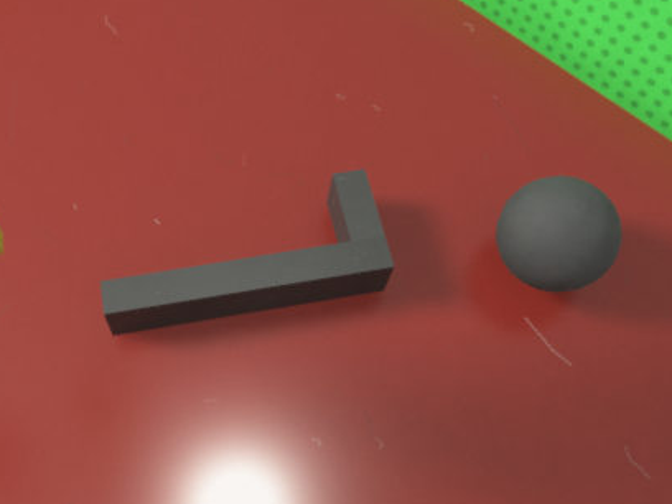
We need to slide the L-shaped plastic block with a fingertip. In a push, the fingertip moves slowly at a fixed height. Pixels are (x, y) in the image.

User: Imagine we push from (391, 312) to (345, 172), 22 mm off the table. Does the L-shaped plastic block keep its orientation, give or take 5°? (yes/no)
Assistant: no
